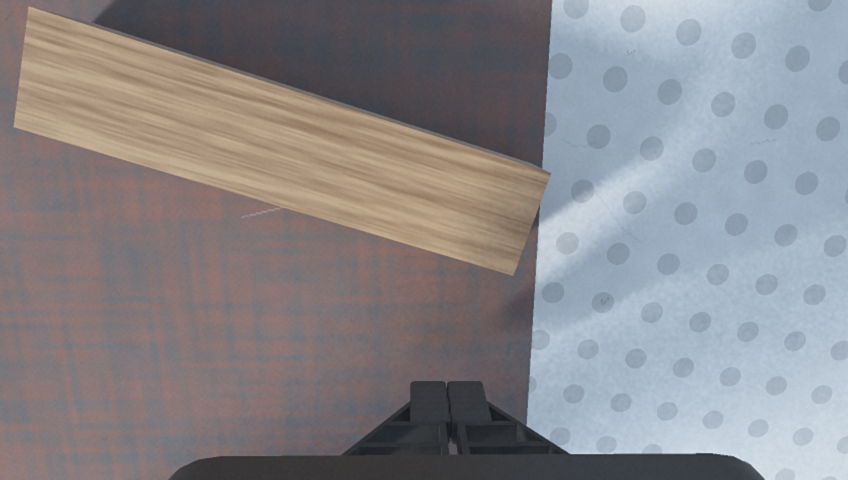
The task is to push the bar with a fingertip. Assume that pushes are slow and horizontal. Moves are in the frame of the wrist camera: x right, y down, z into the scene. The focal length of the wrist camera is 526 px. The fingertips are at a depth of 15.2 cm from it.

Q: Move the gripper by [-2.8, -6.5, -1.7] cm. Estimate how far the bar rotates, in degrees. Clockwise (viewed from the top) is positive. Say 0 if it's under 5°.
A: -17
